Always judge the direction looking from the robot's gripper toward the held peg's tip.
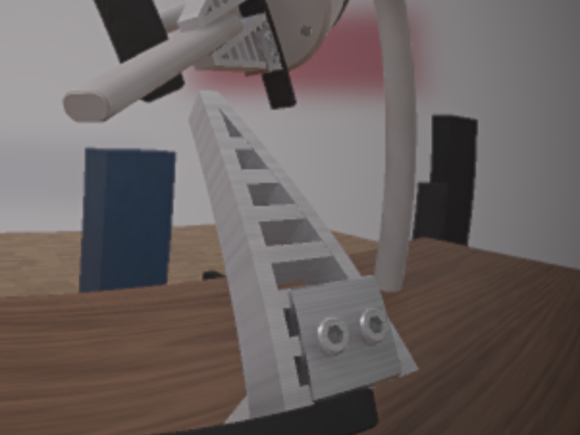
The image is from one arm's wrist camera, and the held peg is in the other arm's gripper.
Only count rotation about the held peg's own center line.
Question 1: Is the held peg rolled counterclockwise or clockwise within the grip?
Counterclockwise

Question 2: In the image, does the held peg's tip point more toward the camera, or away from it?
Toward
